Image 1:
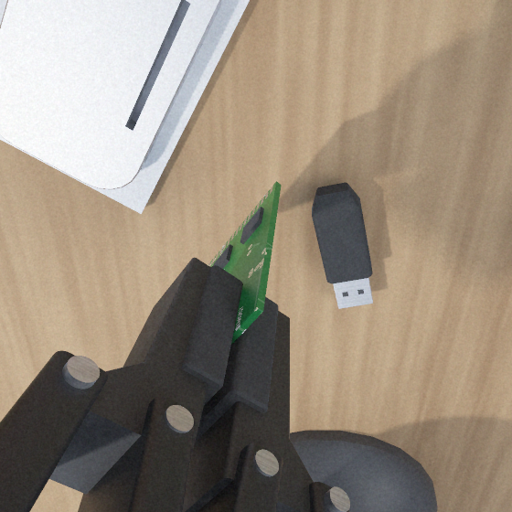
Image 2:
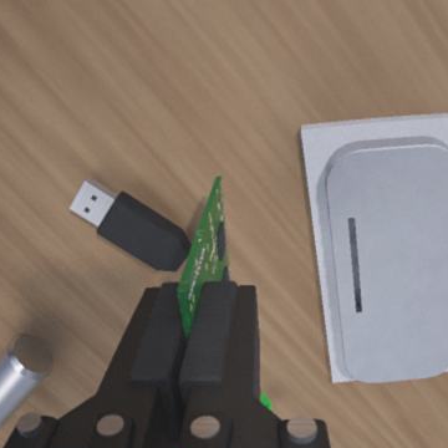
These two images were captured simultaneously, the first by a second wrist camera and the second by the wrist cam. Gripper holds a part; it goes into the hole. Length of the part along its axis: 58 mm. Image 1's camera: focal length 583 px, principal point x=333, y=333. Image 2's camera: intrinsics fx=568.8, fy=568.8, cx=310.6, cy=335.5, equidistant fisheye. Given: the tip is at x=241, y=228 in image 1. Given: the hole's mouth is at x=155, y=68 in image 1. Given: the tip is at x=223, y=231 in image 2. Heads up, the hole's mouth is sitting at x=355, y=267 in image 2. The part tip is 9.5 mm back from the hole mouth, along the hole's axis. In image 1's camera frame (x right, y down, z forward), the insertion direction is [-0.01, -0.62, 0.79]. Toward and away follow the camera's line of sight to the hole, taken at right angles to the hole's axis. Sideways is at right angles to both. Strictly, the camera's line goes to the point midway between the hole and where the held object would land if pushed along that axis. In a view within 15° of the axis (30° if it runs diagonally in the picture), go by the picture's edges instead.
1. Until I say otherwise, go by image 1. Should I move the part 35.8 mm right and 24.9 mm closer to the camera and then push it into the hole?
No. That move goes the wrong way. Turn the part 6° counterclockwise, as seen from its back end. Move the part 35.8 mm left and 24.9 mm closer to the camera. Then guide it straight in.
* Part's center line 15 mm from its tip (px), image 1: x=234, y=256
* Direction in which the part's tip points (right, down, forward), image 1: [-0.01, -0.62, 0.79]
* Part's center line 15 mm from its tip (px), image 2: x=217, y=257
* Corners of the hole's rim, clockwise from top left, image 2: x=347, y=218, x=354, y=217, x=362, y=312, x=355, y=312
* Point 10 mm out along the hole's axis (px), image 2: x=358, y=284
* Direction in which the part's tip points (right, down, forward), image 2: [-0.01, -0.62, 0.79]
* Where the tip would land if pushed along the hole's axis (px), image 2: x=227, y=217
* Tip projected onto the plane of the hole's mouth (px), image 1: x=244, y=213

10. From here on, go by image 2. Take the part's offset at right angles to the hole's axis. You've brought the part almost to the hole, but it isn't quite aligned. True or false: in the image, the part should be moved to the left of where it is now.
False
